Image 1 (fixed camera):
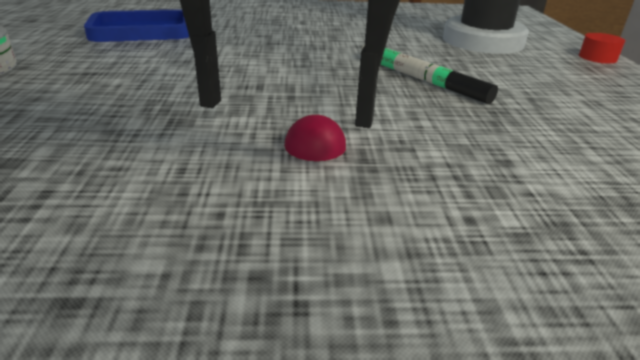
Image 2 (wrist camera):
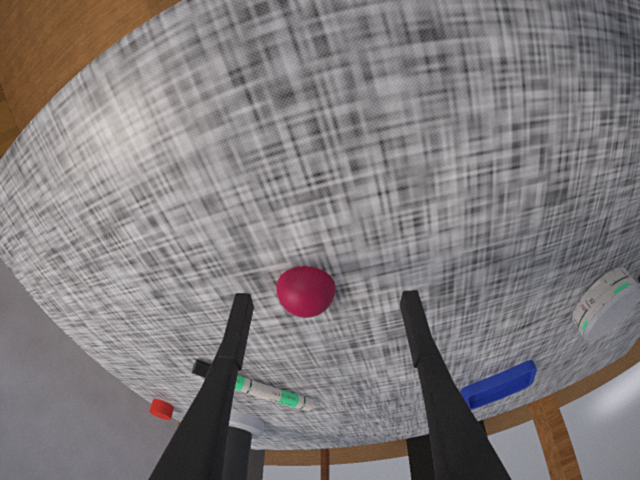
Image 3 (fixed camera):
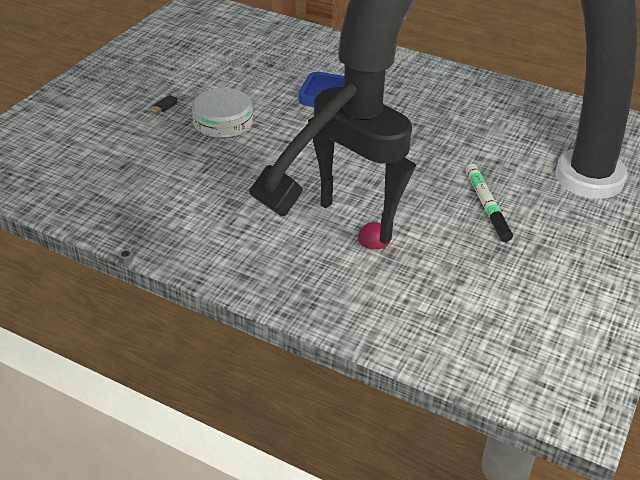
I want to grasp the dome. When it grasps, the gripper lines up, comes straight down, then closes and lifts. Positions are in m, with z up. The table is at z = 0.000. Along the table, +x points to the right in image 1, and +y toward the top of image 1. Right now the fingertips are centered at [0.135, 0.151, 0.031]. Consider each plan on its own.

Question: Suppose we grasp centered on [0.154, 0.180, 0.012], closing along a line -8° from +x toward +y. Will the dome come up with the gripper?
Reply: No

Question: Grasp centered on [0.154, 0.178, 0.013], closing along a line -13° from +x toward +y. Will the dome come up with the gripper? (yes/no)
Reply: no
